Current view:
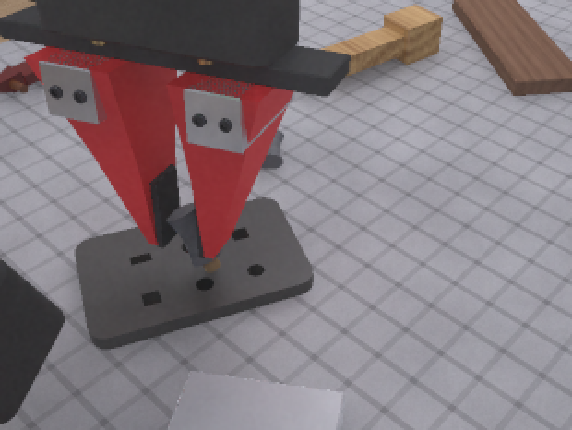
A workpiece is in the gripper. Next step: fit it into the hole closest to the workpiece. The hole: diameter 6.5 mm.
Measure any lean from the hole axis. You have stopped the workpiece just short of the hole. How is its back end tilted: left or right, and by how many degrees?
Left, 18°
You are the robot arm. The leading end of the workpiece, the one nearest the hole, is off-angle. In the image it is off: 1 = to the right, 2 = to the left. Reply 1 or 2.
1
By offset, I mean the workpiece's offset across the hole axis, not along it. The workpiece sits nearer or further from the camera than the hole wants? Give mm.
Further, 5 mm.
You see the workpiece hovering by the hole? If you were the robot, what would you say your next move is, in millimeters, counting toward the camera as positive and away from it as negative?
+5 mm
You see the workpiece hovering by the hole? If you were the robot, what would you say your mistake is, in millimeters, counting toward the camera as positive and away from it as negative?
-5 mm
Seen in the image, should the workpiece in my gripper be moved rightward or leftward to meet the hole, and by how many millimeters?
Leftward, 4 mm
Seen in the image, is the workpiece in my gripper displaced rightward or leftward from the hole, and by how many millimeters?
Rightward, 4 mm
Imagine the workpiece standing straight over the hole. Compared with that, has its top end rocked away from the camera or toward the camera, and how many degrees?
Away from the camera, 13 degrees.
